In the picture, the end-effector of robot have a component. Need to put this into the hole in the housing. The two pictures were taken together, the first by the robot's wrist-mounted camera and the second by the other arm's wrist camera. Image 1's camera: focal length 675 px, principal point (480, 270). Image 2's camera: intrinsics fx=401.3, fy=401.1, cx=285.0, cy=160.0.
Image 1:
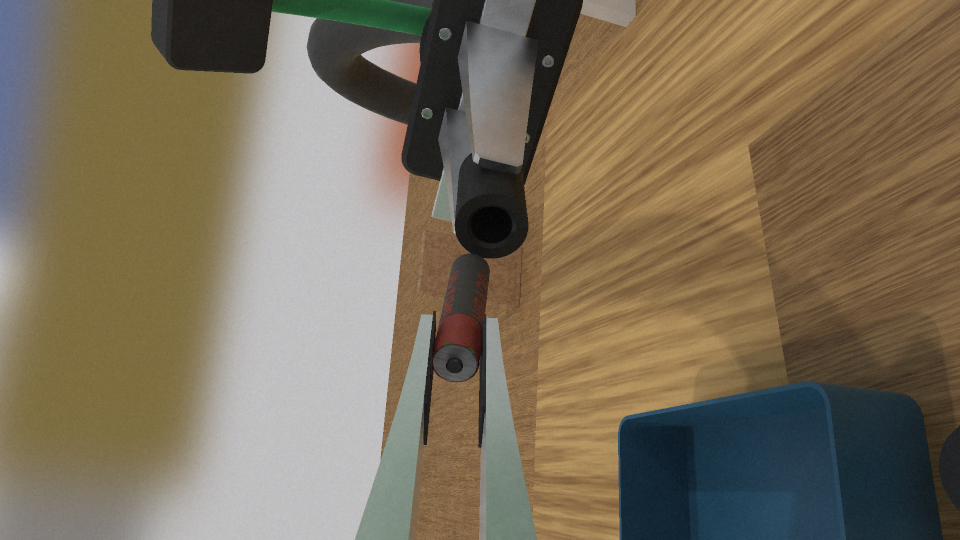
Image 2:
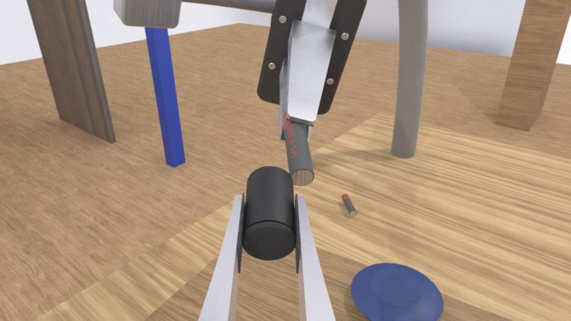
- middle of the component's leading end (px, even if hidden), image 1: (470, 270)
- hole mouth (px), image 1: (491, 227)
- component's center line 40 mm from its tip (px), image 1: (456, 353)
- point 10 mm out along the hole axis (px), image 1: (491, 245)
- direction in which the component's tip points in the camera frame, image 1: [0.07, -0.46, 0.89]
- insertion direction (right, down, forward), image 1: [0.01, -0.53, 0.85]
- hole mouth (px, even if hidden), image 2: (270, 184)
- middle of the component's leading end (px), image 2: (302, 178)
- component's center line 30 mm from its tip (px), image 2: (295, 134)
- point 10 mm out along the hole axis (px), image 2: (270, 169)
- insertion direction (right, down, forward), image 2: [0.02, 0.61, -0.79]
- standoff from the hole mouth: 1.7 mm
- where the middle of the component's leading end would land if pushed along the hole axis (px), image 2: (302, 180)
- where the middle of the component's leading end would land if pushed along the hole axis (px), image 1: (470, 266)
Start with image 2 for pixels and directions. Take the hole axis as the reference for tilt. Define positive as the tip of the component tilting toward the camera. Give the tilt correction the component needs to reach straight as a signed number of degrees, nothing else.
5
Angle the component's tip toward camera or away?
toward
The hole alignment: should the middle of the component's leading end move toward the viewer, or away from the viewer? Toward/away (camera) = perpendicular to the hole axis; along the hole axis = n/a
away
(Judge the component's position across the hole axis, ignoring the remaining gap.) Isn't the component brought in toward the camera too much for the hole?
Yes
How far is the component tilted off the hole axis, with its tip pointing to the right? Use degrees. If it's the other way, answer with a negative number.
3
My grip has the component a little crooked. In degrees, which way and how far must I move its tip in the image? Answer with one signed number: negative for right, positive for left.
3°
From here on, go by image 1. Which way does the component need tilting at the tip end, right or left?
Left
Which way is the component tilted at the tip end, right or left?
Right
